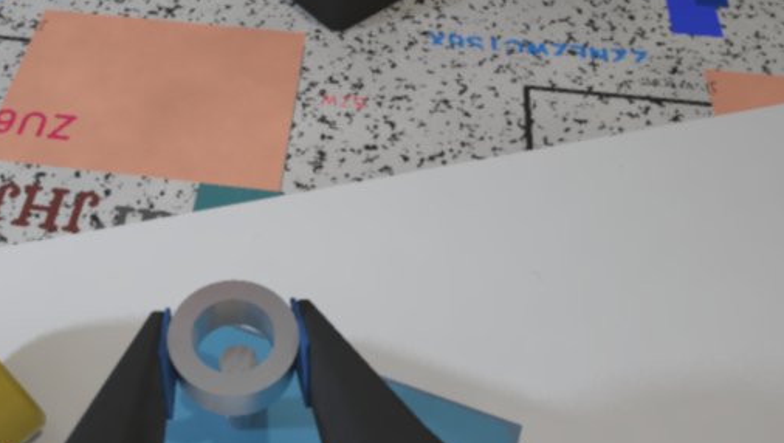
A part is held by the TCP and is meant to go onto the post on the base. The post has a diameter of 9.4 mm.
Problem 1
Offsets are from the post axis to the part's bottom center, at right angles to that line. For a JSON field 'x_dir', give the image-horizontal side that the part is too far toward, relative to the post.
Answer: left

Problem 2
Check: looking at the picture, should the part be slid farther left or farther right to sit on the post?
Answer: Farther right

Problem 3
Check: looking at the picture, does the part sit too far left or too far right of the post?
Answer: Too far left
